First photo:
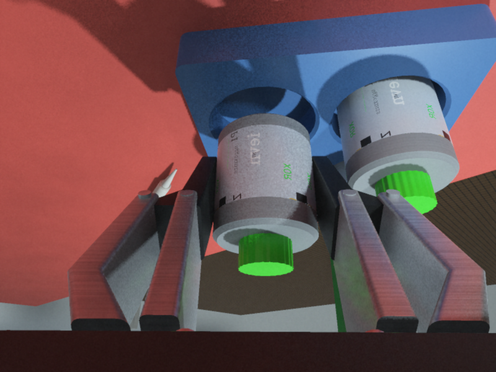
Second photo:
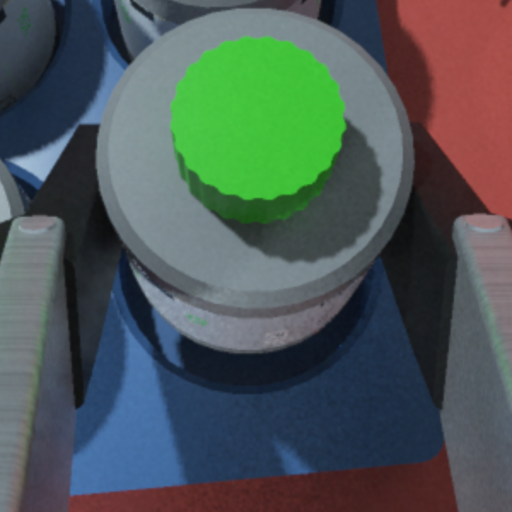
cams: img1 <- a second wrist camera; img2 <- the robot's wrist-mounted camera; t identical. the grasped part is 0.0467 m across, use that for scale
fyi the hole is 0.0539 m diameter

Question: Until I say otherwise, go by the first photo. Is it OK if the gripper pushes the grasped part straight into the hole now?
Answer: Yes. It's lined up and straight, so slide it straight in.
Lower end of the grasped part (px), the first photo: [263, 140]
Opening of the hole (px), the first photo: [263, 126]
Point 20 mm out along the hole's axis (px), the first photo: [264, 158]
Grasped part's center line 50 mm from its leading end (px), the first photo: [265, 231]
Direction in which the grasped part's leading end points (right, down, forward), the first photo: [0.01, -0.88, 0.47]
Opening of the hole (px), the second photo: [245, 254]
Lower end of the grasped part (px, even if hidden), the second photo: [246, 238]
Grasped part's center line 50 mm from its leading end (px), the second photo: [254, 157]
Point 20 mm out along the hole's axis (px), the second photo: [248, 230]
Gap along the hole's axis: 7.6 mm
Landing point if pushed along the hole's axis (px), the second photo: [246, 247]
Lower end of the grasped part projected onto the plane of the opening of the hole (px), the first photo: [263, 128]
